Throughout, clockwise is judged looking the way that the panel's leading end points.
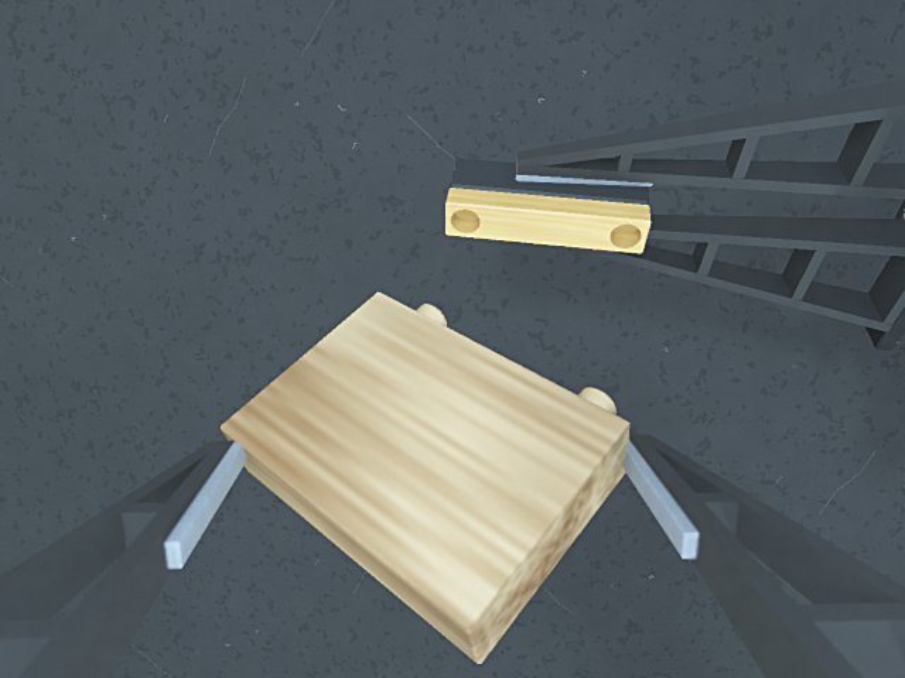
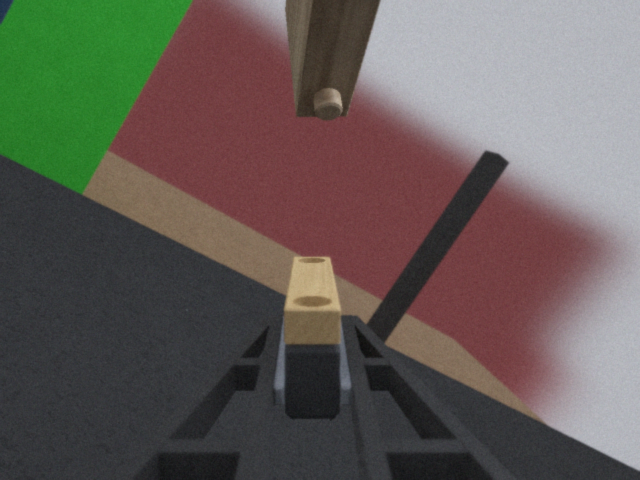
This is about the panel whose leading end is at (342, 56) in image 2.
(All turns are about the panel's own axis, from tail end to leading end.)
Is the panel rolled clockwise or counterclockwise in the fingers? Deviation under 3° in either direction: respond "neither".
counterclockwise
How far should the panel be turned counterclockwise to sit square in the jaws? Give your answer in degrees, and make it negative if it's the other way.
-12
